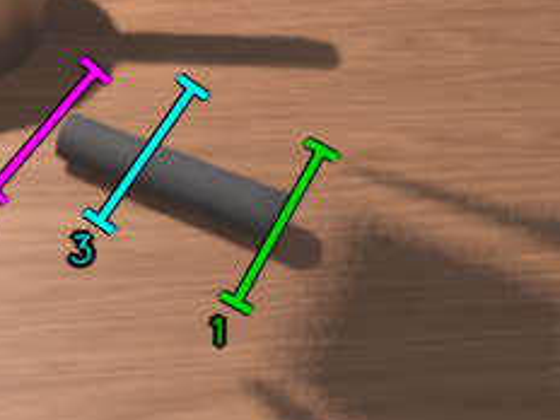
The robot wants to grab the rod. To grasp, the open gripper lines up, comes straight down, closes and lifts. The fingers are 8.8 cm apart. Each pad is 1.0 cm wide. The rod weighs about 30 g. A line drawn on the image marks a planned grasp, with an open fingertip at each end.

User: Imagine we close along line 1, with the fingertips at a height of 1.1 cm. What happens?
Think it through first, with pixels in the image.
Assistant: Open fingertips: (235, 302) and (321, 149)
Way in: clear.
The fingers overlap it by 1.0 cm from their tips.
Width at the pads: 2.0 cm
Once gripped, the pads press on it about 5° from head-on.
Weight: about 30 g
Center of mass: (168, 175), 4.7 cm horizontally from the middle of where it's gripped
The pads can hold that.
Answer: It's held firmly, and lifts cleanly.
